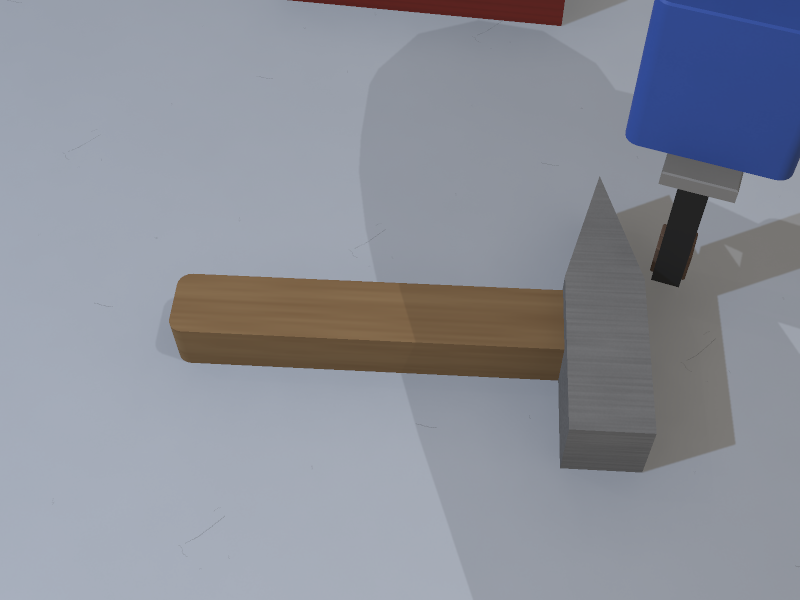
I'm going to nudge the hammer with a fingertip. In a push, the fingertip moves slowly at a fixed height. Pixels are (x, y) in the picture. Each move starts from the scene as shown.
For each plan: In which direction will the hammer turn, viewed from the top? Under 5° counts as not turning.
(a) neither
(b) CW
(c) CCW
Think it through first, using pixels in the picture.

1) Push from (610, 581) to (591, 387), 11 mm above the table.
Center of mass: (582, 339)
Looking along the push, its line passes 3 mm right of the center of mass.
That leaves almost no lever to turn it.
Answer: a

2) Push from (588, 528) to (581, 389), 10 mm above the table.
Center of mass: (582, 339)
Looking along the push, its line passes 1 mm left of the center of mass.
That leaves almost no lever to turn it.
Answer: a

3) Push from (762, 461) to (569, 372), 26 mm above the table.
Center of mass: (582, 339)
Looking along the push, its line passes 23 mm left of the center of mass.
Pushing on the left turns it clockwise.
Answer: b

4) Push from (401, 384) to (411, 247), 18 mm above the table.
Center of mass: (582, 339)
Looking along the push, its line passes 71 mm left of the center of mass.
Pushing on the left turns it clockwise.
Answer: b

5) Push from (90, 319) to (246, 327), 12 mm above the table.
Center of mass: (582, 339)
The line of the push goes through the center of mass.
That leaves almost no lever to turn it.
Answer: a

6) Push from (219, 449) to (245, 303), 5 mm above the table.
Center of mass: (582, 339)
Looking along the push, its line passes 140 mm left of the center of mass.
Pushing on the left turns it clockwise.
Answer: b
